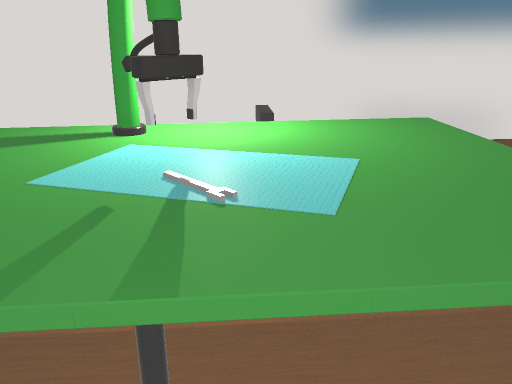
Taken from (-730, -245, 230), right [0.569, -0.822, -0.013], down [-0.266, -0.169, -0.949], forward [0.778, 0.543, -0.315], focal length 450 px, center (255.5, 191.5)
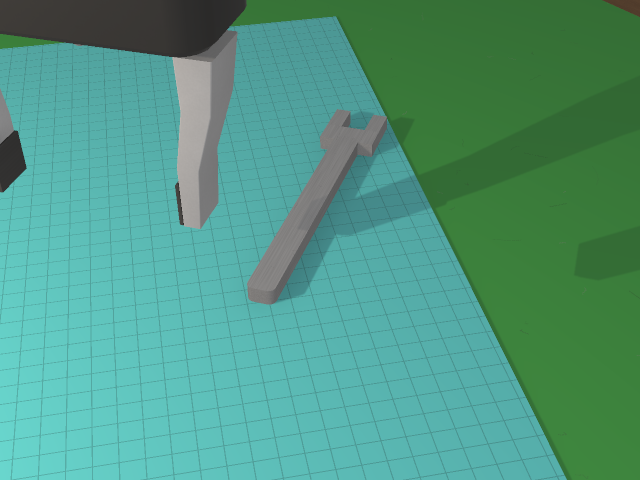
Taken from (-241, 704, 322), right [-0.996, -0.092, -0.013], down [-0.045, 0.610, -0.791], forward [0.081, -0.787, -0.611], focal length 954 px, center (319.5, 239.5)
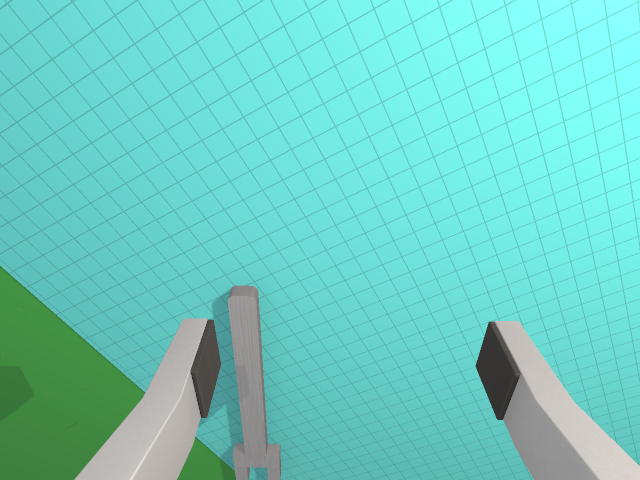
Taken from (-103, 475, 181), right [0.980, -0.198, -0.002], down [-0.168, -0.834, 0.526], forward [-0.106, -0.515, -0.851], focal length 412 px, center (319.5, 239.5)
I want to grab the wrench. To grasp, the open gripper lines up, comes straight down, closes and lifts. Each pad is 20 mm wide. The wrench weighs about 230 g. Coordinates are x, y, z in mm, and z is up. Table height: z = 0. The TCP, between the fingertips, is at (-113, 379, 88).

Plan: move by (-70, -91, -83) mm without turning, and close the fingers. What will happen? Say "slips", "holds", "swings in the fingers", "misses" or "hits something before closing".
holds
